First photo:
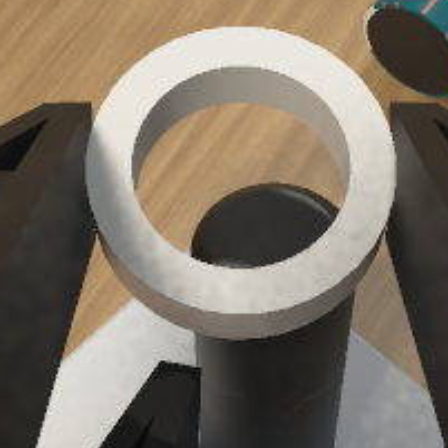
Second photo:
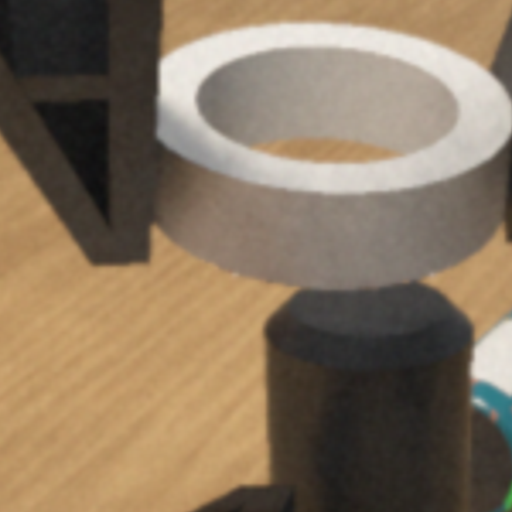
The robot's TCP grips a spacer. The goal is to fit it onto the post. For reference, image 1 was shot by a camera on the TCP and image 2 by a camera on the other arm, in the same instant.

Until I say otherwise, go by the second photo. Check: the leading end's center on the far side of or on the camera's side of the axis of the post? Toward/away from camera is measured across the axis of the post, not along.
camera's side
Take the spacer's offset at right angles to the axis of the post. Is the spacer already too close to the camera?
Yes
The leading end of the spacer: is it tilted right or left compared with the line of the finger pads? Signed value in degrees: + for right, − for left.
-1
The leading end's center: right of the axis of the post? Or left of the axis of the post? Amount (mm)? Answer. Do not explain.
left, 3.4 mm
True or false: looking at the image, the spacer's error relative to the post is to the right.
False
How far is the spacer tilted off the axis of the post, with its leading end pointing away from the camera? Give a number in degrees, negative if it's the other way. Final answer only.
10
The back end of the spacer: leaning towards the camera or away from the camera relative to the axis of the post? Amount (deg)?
towards, 10°
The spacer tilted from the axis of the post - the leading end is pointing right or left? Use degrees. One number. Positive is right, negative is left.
-2
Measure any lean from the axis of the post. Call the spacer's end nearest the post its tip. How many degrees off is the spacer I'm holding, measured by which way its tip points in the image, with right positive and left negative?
-2°
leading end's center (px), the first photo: (240, 197)
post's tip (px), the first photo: (275, 244)
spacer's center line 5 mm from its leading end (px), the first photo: (240, 176)
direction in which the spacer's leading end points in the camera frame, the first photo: [-0.01, 0.38, 0.92]
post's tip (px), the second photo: (369, 303)
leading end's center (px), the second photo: (325, 196)
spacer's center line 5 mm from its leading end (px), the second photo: (327, 137)
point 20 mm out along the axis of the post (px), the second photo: (369, 53)
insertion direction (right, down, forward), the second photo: [-0.03, 0.86, 0.52]
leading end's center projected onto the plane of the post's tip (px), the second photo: (326, 307)
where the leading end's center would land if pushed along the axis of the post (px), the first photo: (240, 245)
